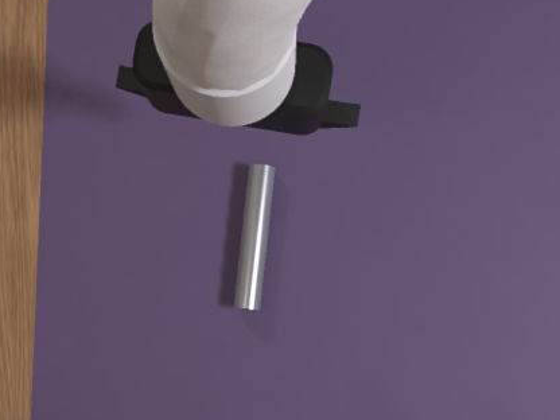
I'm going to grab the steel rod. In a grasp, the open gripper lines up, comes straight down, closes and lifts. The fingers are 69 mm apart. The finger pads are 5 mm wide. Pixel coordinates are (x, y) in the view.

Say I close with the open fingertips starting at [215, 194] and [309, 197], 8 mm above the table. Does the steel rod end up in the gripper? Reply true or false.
true
